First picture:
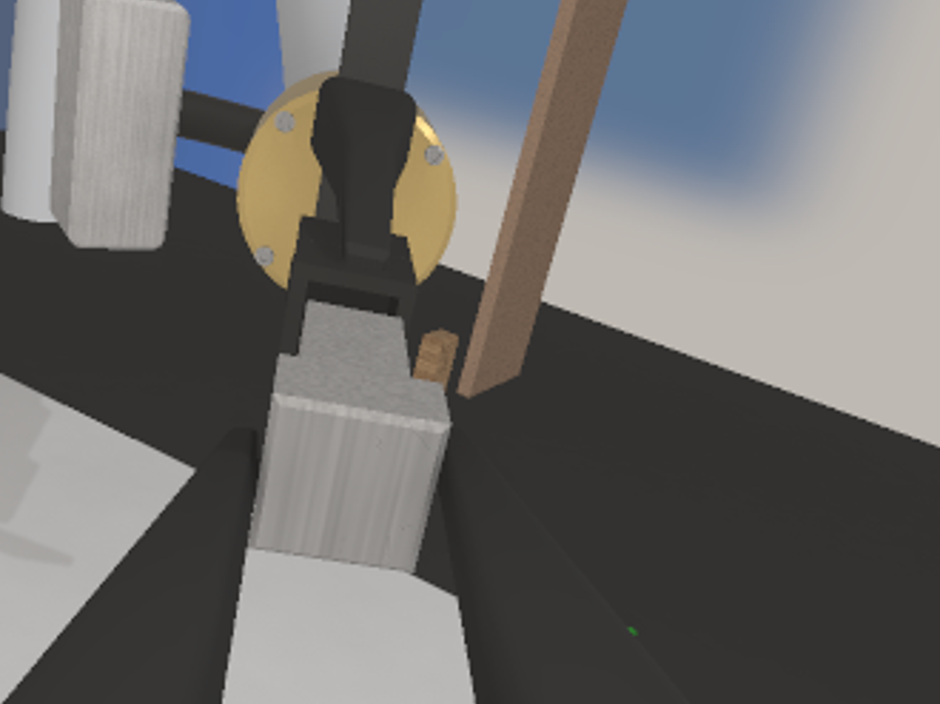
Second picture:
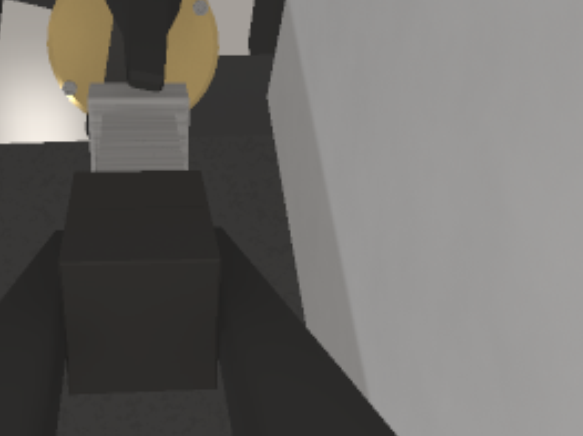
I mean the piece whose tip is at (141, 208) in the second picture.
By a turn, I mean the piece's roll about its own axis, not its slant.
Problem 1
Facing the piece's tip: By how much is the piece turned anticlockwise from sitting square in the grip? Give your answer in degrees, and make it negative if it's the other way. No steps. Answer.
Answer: 11
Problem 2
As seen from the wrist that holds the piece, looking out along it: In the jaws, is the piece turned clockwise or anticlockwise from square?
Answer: clockwise
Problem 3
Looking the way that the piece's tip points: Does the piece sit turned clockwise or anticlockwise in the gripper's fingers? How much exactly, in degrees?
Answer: clockwise, 11°
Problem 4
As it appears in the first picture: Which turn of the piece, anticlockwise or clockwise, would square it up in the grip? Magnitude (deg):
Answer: anticlockwise, 11°
